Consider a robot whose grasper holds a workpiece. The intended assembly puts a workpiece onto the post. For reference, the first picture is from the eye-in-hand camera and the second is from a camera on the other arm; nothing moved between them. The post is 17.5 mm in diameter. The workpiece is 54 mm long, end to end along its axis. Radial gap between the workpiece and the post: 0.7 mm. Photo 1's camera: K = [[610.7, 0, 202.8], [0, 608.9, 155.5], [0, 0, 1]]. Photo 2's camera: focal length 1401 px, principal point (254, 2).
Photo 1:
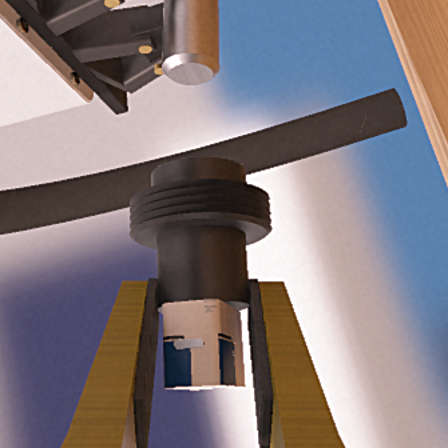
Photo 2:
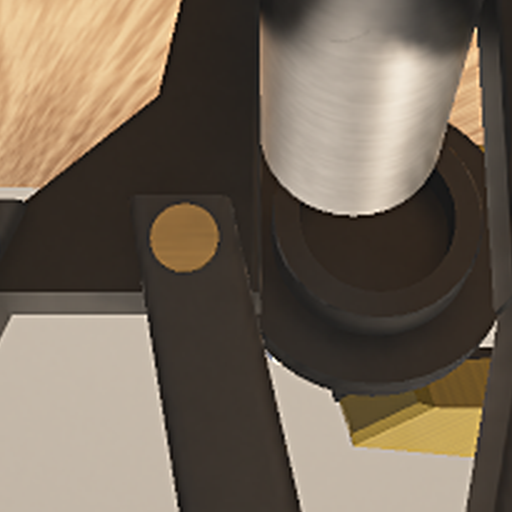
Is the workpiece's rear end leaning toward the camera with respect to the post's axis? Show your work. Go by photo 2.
Leading end at (377, 214)
50 mm back along its center line: (349, 314)
If it were straight, that would be at (354, 326)
The difference has a component of 11.0 px away from the camera
At about 6.46 px/mm, that's 11.0 / 6.46 = 1.7 mm
Its rear end leans asin(1.7 / 50) = 2° that way, so its leading end points toward the camera
Answer: no
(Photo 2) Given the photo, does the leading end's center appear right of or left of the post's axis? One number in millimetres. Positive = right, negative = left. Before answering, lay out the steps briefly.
Leading end at (377, 214), post at (349, 137)
Gap along the axis ≈ 34.3 mm
Pushed straight on, it lands at (402, 96)
Its miss has a component of 45.3 px right
Scale that way ≈ 10.24 px/mm
Offset = 45.3 / 10.24 = 4.4 mm
Answer: 4.4
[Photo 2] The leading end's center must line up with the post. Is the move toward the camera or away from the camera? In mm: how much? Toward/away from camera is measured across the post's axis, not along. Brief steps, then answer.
Photo 2: leading end at (377, 214), post at (349, 137)
Photo 1: leading end at (198, 173), post at (190, 74)
Let g be the gap along the axis, d the offset away from photo 2's camera, and s the offset to the right in photo 2
s ≈ 4.4 mm
In photo 2 it looks 8.7 mm out along the axis: 0.39 g - 0.92 d + 0.04 s = 8.7
In photo 1 it looks 26.5 mm out along the axis: 0.87 g - 0.25 d - 0.44 s = 26.5
Solving: g = 34.2 mm, d = 5.2 mm
Answer: toward, 5.2 mm
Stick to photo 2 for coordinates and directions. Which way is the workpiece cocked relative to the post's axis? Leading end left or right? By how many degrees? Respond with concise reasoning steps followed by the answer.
Leading end at (377, 214)
50 mm back along its center line: (349, 314)
If it were straight, that would be at (354, 326)
The difference has a component of 6.4 px left
At about 6.61 px/mm, that's 6.4 / 6.61 = 1.0 mm
Its rear end leans asin(1.0 / 50) = 1° that way, so its leading end points right
Answer: right, 1°
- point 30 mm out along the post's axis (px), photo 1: (189, 167)
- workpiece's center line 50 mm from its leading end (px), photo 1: (206, 370)
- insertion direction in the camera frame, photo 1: [0.00, -0.92, 0.38]
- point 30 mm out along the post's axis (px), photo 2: (335, 237)
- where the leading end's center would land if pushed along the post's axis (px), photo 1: (199, 63)
